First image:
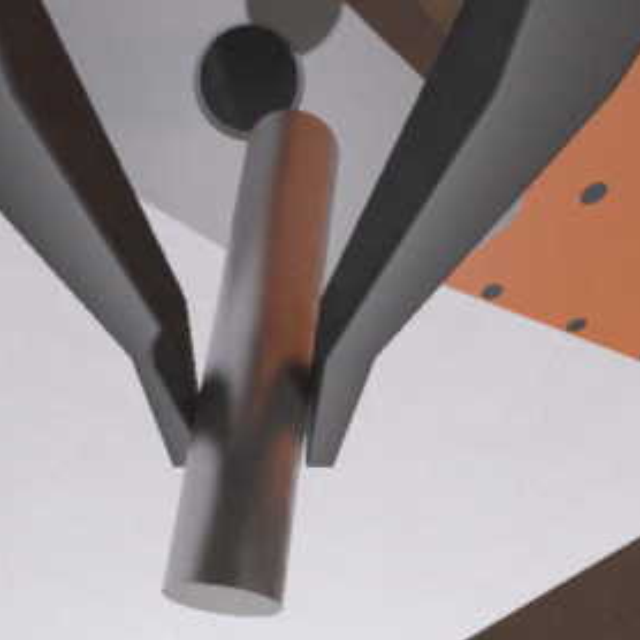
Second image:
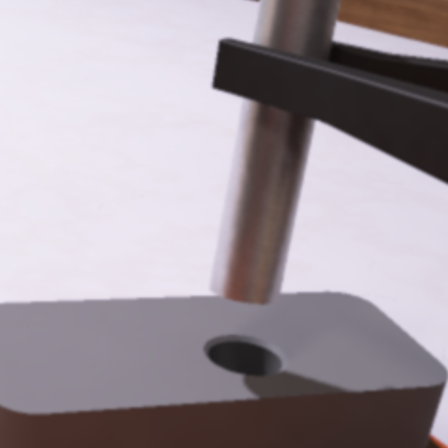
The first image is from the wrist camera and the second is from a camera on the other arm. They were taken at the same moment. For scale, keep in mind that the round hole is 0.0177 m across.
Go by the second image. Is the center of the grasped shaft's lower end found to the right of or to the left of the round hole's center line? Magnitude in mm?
left, 3.1 mm
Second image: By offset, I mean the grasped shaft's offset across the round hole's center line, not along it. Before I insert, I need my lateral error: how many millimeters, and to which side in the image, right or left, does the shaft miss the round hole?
3.1 mm, left
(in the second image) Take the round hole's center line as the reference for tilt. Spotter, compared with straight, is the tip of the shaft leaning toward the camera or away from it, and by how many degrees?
Toward the camera, 8.7°
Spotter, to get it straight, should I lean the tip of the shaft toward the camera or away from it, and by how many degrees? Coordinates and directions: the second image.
Away from the camera, 8.7°
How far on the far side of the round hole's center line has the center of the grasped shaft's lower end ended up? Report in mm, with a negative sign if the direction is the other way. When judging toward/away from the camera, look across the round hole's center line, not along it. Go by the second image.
-6.6
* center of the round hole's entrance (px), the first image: [249, 85]
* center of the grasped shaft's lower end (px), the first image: [292, 156]
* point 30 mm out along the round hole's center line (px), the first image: [248, 206]
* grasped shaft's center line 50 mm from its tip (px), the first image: [251, 416]
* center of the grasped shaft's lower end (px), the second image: [243, 293]
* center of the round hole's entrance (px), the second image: [245, 354]
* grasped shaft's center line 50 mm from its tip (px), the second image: [288, 57]
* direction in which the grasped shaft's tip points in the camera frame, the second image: [-0.14, 0.92, 0.36]
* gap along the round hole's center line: 18.3 mm
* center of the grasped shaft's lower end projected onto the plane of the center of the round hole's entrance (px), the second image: [230, 365]
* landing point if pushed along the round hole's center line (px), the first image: [290, 85]
